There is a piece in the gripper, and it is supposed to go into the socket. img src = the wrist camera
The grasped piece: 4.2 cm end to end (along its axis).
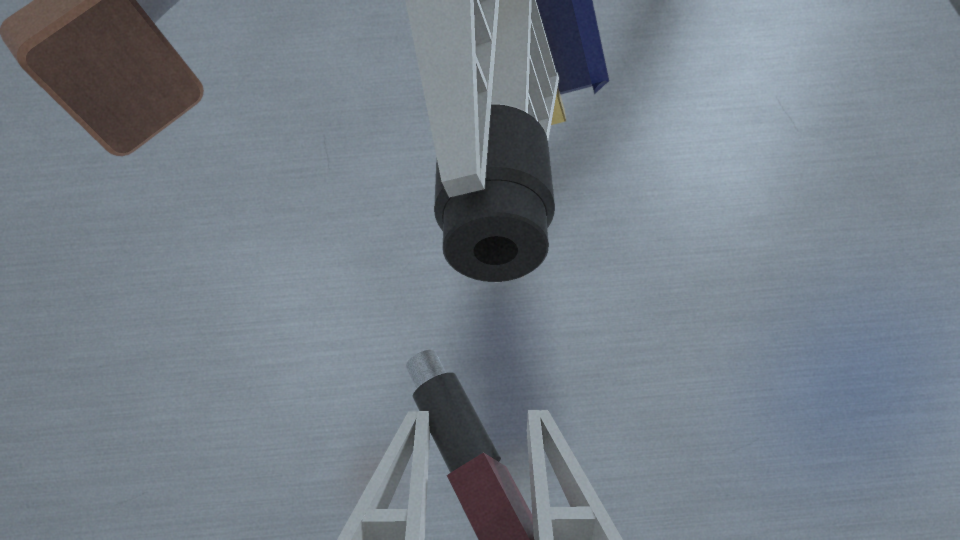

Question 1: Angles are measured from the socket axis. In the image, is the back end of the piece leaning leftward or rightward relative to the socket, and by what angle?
Rightward, 27.5°
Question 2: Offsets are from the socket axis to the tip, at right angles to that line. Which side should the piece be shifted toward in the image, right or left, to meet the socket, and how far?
Right, 11.9 mm
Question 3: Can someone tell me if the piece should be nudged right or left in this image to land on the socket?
It should be nudged right.
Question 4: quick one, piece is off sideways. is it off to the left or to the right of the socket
to the left
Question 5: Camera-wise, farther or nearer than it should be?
Farther
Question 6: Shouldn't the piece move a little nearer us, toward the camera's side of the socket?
Yes
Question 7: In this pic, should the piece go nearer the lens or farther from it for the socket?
Nearer
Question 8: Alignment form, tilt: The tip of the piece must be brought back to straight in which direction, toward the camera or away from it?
The tip must be brought back 7.3° away from the camera.
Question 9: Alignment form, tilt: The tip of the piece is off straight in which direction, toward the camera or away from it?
The tip is off straight by 7.3° toward the camera.
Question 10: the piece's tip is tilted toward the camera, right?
yes
